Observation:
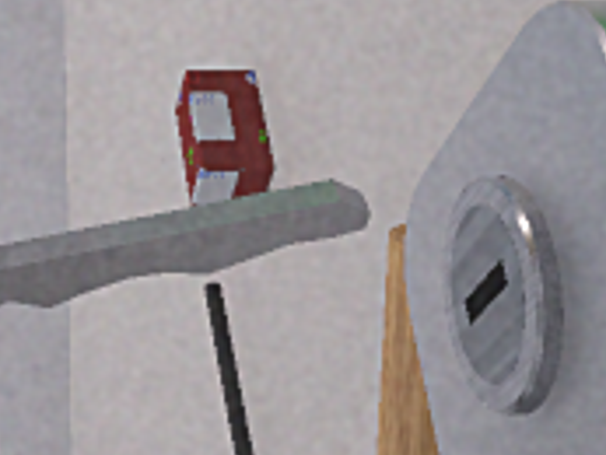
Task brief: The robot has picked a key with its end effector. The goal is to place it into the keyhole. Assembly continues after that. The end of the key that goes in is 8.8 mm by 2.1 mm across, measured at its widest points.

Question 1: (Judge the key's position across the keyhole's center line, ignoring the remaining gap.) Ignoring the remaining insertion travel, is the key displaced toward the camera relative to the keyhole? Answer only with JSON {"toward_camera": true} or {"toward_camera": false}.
{"toward_camera": true}

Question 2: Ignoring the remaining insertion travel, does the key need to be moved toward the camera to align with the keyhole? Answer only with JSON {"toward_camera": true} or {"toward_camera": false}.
{"toward_camera": false}

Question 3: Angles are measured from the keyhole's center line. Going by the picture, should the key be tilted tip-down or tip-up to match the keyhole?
tip-down

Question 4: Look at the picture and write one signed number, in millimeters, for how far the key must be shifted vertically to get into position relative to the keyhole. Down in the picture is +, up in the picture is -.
+6.7 mm

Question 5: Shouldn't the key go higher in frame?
No
